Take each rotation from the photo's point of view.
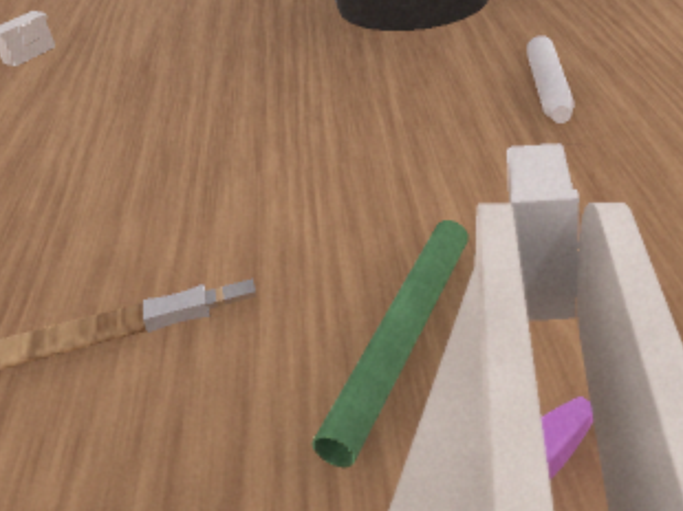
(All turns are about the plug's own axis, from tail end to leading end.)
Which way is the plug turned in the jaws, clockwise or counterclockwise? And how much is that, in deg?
4 degrees counterclockwise
